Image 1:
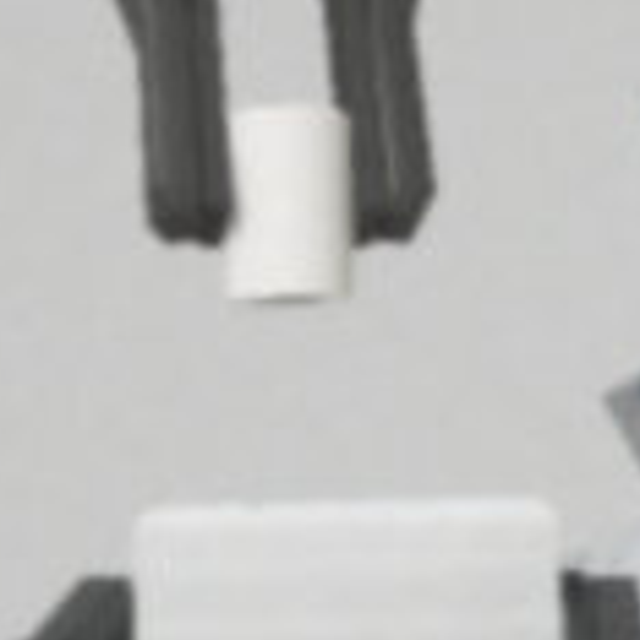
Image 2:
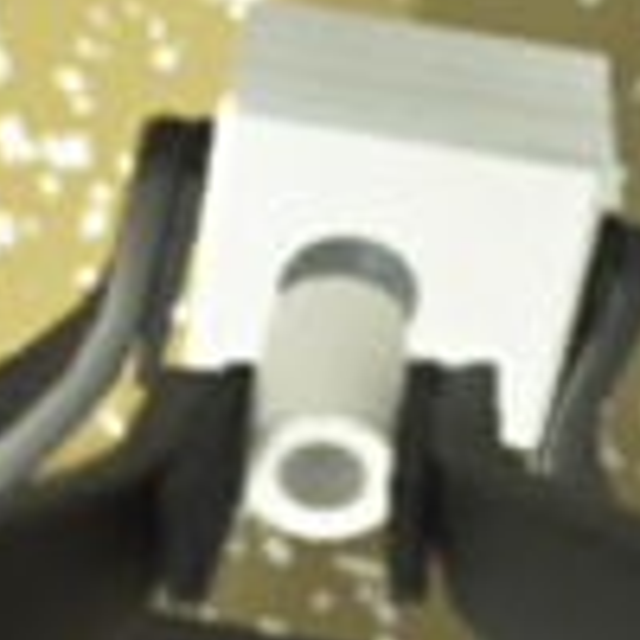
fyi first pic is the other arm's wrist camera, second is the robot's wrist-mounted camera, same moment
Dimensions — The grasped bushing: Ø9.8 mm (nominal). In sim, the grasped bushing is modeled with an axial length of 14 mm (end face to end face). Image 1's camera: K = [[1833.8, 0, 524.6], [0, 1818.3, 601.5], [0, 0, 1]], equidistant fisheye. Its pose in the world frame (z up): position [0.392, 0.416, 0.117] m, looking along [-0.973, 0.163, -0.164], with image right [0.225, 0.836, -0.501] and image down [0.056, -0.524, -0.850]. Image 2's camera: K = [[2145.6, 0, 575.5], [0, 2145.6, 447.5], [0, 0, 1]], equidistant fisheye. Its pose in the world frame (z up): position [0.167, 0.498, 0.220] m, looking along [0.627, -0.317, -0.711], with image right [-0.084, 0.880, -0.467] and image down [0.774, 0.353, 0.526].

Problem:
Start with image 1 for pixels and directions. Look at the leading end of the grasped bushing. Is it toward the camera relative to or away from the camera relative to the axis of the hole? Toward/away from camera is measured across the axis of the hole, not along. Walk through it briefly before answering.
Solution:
Image 1: leading end at (290, 300), hole at (305, 504)
Image 2: leading end at (336, 337), hole at (347, 295)
Let g be the gap along the axis, d the offset away from image 1's camera, and s the offset to the right in image 1
s ≈ -0.8 mm
In image 1 it looks 16.0 mm out along the axis: 1.0 g + 0.01 d = 16.0
In image 2 it looks 2.9 mm out along the axis: 0.58 g - 0.82 d + 0.04 s = 2.9
Solving: g = 15.9 mm, d = 7.7 mm
Answer: away
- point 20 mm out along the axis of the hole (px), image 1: (300, 234)
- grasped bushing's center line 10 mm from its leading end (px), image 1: (288, 174)
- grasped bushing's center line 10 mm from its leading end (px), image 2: (326, 431)
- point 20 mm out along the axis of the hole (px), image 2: (331, 466)
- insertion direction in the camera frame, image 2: [-0.03, -0.63, 0.77]
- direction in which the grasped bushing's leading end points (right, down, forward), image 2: [-0.03, -0.63, 0.78]
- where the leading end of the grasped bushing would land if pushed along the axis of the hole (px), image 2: (350, 207)
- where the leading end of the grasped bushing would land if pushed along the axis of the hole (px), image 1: (294, 504)

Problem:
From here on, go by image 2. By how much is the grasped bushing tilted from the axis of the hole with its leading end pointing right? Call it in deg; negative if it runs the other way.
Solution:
0
